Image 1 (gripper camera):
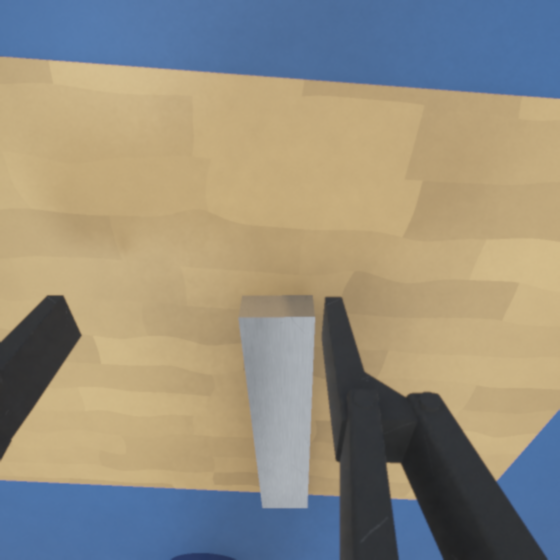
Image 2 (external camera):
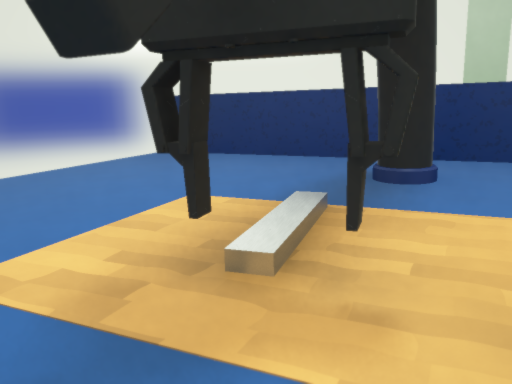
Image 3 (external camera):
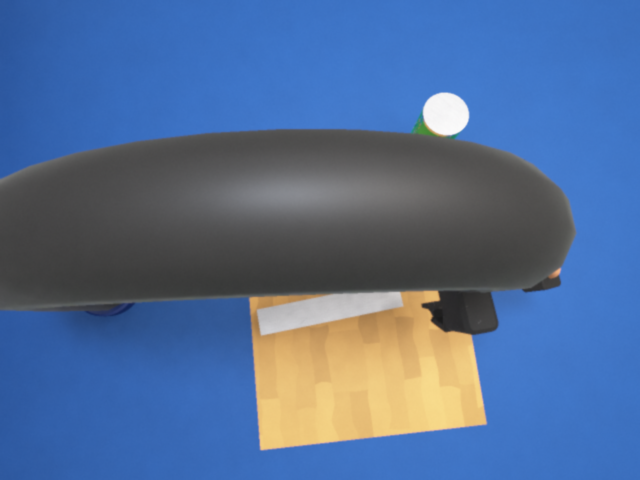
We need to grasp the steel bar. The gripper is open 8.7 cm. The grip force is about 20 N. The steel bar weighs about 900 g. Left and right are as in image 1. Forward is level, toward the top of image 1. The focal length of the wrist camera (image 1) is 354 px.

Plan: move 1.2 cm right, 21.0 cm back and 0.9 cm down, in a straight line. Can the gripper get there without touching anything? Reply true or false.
true

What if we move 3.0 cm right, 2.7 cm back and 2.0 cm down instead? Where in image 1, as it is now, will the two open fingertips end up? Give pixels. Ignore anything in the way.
(184, 332) and (383, 334)

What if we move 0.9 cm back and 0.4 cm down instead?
(87, 327) and (320, 329)

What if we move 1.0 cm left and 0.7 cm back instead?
(52, 330) and (293, 332)
